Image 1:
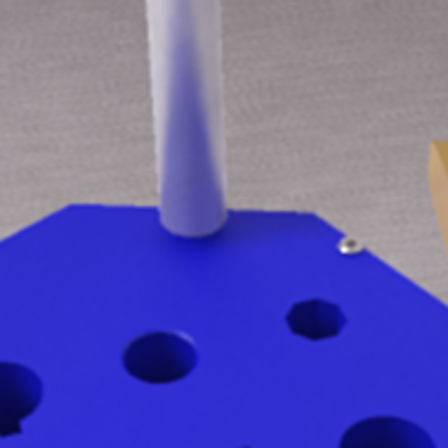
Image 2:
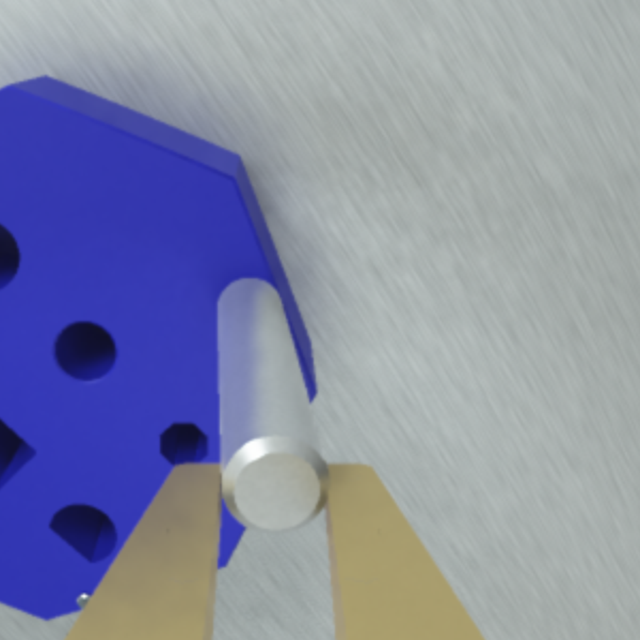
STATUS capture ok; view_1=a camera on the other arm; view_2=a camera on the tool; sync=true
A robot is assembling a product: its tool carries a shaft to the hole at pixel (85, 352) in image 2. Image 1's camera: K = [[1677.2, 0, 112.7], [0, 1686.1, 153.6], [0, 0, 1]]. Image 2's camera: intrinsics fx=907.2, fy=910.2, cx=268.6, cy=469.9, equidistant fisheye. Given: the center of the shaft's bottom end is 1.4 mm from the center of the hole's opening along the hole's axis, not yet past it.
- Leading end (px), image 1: [193, 222]
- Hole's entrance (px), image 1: [160, 355]
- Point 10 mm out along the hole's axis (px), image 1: [158, 320]
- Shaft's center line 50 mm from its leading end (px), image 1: [184, 26]
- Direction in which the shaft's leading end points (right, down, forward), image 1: [0.07, 0.83, 0.55]
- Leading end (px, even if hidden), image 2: [249, 307]
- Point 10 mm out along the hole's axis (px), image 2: [77, 367]
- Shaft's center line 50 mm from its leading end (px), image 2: [260, 380]
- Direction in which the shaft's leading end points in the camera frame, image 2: [-0.06, -0.43, 0.90]
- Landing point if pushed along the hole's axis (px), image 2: [249, 305]
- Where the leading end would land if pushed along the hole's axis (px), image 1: [194, 226]
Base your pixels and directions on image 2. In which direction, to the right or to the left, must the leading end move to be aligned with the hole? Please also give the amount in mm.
Left, 33.9 mm
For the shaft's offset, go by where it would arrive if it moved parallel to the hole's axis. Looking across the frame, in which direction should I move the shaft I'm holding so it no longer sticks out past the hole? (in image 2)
To the left.
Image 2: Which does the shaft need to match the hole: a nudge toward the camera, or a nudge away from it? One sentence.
It needs a nudge away from the camera.
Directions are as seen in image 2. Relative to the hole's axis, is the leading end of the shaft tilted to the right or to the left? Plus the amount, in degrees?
Left, 2.5°
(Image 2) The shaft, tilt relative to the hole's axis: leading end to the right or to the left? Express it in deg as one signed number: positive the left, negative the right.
+2.5
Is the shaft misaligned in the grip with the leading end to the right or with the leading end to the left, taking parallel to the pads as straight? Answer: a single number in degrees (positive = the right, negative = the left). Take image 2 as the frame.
-3.4
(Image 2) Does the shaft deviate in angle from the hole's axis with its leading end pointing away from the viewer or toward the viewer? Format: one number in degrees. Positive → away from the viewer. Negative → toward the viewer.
+3.3
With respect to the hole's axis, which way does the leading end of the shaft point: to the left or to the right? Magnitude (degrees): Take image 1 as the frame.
Right, 0.4°
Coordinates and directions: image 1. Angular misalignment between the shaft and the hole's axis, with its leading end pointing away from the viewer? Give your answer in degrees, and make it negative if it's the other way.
-4.1
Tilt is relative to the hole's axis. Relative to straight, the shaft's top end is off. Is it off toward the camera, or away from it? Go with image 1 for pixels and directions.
away
